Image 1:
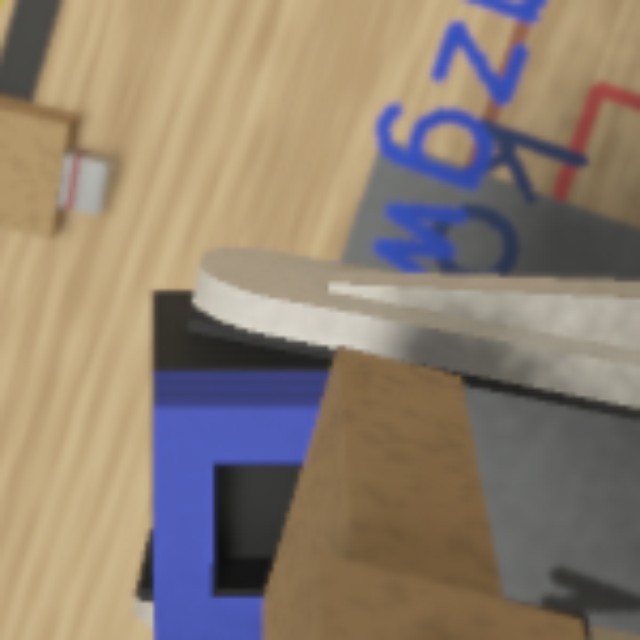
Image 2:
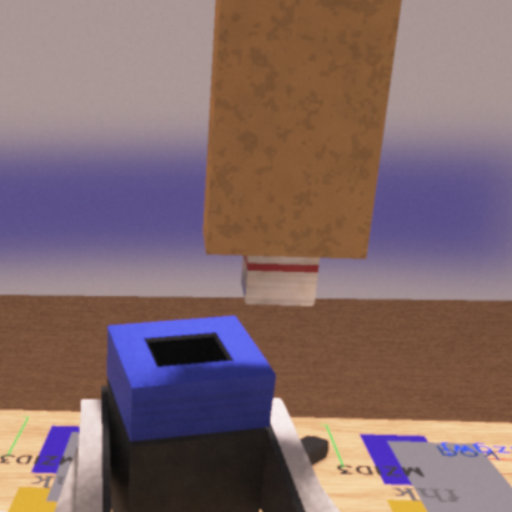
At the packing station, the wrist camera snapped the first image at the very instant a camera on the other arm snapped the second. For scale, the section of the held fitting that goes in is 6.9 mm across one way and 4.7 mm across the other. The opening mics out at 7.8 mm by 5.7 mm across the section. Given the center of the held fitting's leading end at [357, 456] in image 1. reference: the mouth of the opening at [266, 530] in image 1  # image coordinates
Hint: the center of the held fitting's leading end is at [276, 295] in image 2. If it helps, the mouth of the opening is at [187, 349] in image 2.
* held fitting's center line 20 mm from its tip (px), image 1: [368, 598]
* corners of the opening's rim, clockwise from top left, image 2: [147, 339], [214, 333], [229, 359], [159, 365]
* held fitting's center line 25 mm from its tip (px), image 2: [299, 44]
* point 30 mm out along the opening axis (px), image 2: [205, 73]
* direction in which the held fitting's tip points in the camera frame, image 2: [-0.01, 0.92, 0.38]
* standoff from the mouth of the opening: 8.2 mm
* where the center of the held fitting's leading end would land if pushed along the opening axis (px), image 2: [268, 364]
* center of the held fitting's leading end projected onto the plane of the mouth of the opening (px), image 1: [346, 407]
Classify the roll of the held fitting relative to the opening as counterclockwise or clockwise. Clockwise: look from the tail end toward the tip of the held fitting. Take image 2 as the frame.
clockwise
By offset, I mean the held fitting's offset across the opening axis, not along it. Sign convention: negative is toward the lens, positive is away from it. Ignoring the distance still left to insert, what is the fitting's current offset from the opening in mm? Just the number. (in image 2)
-1.5
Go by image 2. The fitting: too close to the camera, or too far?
Too close
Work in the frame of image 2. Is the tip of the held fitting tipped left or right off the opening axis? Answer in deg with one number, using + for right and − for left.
1
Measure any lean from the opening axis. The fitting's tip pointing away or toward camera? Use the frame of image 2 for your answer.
toward
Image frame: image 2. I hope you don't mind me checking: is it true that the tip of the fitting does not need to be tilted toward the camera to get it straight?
Yes
